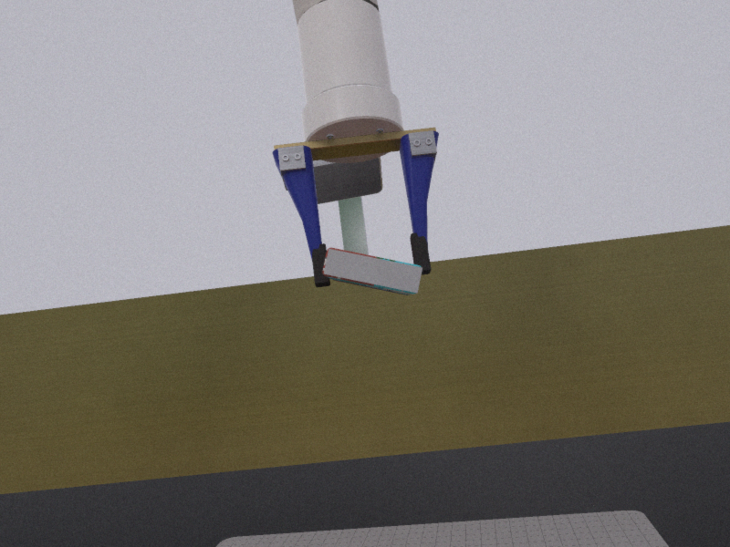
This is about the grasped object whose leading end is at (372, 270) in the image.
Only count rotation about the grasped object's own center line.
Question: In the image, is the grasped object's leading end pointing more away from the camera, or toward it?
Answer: Toward
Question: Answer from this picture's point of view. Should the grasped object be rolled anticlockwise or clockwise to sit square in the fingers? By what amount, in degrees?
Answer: Anticlockwise, 18 degrees
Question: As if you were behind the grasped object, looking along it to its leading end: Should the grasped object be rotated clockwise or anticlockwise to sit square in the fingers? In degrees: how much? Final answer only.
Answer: Clockwise, 18 degrees
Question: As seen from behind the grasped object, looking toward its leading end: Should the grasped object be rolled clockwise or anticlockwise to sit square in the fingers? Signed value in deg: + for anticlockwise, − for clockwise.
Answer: -18
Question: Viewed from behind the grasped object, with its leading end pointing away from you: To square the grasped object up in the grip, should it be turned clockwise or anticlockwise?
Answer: Clockwise
